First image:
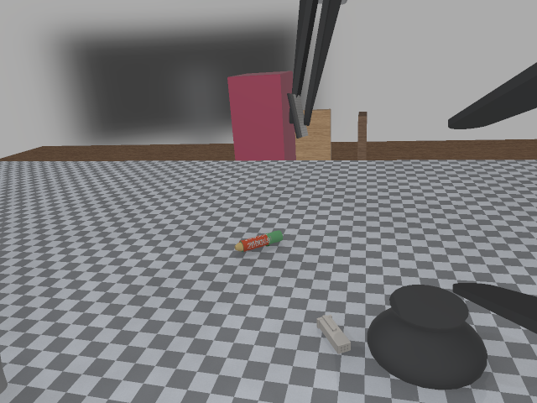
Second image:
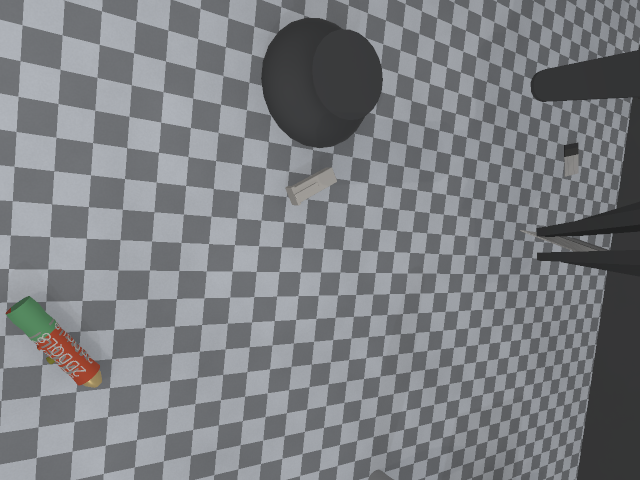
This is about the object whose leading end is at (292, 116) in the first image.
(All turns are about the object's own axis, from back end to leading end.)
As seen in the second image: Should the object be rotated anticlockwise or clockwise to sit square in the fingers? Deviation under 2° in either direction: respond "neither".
Anticlockwise

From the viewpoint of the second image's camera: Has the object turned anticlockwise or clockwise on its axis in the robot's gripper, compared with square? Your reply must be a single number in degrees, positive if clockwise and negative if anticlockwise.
20

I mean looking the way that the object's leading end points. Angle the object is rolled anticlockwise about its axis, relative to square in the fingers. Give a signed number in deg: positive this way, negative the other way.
-20
